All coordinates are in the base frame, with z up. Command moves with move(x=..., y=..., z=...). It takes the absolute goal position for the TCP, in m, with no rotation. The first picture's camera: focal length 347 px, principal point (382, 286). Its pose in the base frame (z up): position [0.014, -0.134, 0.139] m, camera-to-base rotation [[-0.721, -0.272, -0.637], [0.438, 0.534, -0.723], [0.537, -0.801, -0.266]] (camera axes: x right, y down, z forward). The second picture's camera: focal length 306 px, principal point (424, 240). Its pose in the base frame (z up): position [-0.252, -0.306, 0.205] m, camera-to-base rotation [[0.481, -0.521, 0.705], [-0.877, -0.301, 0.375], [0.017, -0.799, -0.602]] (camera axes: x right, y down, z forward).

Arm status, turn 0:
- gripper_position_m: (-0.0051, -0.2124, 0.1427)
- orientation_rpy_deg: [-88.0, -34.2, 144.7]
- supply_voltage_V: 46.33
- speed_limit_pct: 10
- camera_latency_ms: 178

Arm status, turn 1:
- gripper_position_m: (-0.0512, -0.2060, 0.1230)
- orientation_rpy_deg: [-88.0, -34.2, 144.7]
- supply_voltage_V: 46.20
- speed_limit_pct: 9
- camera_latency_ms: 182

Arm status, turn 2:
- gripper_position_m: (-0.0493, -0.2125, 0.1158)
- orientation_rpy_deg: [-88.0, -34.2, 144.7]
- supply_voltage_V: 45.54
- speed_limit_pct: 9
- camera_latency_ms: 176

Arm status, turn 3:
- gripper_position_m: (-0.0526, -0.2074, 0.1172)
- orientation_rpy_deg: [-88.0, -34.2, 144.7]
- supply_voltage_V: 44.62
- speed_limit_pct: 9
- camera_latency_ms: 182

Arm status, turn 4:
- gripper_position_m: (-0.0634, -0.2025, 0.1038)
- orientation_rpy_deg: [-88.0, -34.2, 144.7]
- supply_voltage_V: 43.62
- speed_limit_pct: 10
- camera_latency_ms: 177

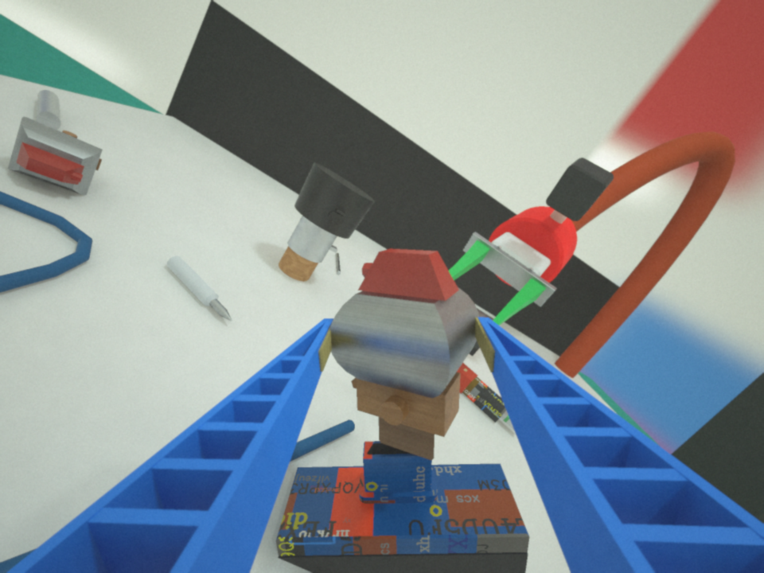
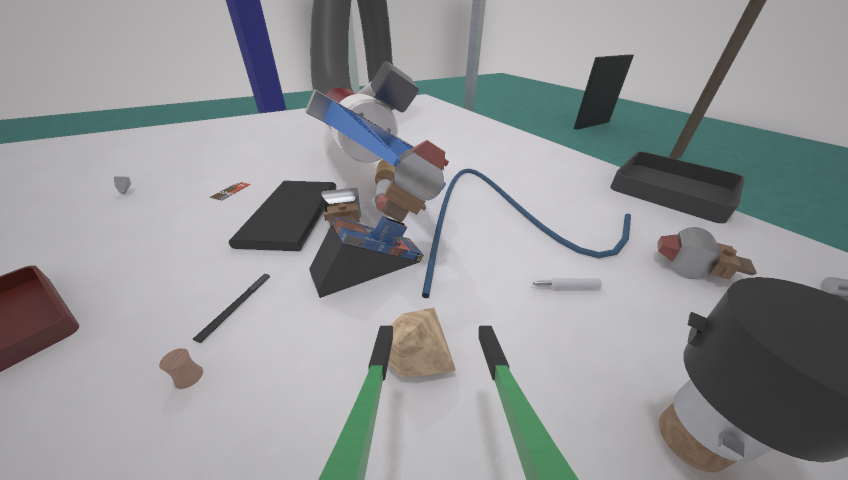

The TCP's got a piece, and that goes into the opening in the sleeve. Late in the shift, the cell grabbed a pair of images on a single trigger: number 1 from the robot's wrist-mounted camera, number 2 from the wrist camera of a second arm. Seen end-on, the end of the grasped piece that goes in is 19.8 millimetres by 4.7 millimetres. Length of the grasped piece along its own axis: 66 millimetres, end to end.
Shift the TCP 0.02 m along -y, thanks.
move(x=-0.0634, y=-0.2225, z=0.1038)
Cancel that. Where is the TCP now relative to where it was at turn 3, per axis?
(-0.0108, 0.0049, -0.0134)
